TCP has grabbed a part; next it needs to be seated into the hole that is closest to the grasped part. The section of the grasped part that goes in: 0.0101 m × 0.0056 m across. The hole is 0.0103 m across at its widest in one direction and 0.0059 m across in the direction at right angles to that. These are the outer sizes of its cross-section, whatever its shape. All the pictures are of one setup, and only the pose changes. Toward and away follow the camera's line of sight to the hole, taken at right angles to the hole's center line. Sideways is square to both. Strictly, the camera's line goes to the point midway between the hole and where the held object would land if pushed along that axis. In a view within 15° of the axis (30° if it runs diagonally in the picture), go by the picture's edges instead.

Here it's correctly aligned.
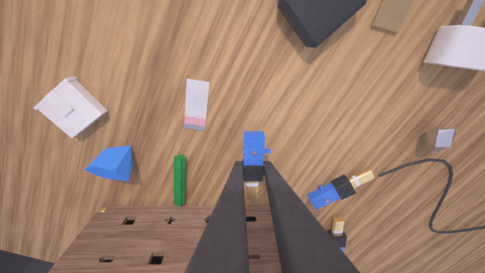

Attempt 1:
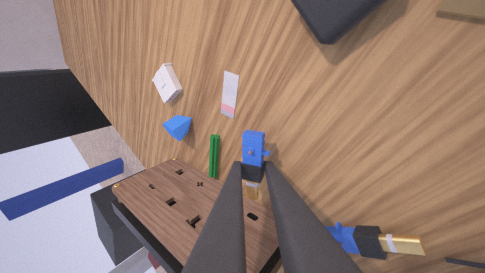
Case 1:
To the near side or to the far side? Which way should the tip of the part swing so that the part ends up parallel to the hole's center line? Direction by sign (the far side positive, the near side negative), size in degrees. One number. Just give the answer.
0.8
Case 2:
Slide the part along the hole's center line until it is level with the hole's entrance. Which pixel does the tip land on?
[251, 217]
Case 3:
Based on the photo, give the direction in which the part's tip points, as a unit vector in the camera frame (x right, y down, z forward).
[0.00, 0.91, 0.41]

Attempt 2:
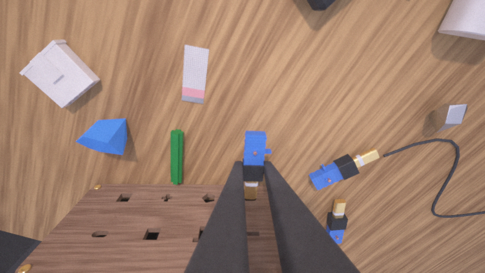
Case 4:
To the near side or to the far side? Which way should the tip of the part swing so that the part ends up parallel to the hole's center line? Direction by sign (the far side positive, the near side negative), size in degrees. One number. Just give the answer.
2.1
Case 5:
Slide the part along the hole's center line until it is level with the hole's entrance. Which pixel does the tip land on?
[250, 200]
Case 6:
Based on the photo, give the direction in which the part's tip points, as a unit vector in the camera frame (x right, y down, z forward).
[-0.05, 0.91, 0.42]

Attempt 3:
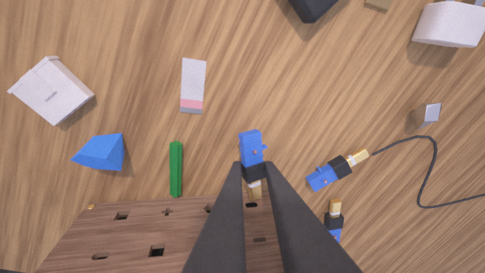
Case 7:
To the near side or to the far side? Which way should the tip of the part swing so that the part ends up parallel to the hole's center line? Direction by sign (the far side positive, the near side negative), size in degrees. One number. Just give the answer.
0.5
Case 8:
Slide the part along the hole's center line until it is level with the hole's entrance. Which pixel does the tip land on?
[255, 207]
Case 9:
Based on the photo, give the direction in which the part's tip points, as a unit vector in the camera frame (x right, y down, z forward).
[0.10, 0.91, 0.39]

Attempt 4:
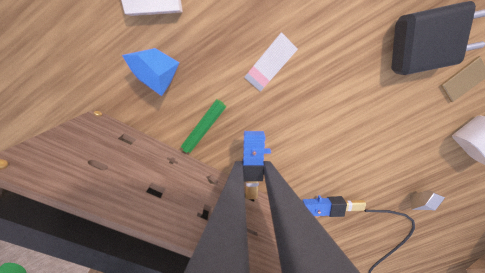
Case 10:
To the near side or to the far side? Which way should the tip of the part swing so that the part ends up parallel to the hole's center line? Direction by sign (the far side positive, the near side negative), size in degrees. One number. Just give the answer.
-16.0
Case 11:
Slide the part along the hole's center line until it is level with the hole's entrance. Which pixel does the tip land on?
[249, 199]
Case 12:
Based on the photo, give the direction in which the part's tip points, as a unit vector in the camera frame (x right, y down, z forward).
[-0.02, 0.91, 0.42]

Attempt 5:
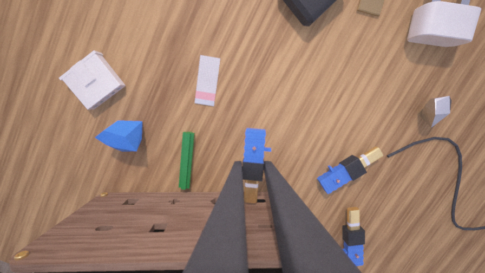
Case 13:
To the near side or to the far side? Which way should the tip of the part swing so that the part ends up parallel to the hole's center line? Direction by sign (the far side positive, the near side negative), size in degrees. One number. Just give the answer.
-0.8
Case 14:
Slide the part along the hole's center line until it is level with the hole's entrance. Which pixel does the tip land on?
[250, 204]
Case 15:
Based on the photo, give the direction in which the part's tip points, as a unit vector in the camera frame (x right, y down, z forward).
[-0.06, 0.98, 0.20]

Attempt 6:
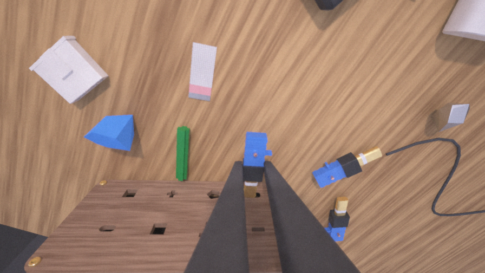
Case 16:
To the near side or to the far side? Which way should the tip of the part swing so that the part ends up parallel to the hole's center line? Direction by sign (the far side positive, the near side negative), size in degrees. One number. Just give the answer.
-2.0
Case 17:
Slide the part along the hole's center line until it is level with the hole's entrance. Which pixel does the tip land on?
[249, 197]
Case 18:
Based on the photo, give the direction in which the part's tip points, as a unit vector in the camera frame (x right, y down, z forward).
[-0.07, 0.87, 0.49]

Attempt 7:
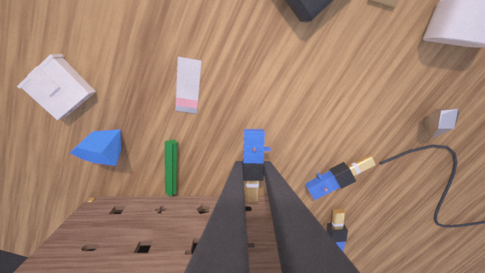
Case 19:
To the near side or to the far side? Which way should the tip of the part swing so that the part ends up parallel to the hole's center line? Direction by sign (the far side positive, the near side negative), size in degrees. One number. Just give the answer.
8.1
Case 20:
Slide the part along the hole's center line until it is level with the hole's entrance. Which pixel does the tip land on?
[251, 210]
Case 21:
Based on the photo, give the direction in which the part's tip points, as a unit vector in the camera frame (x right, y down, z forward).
[-0.02, 0.97, 0.25]
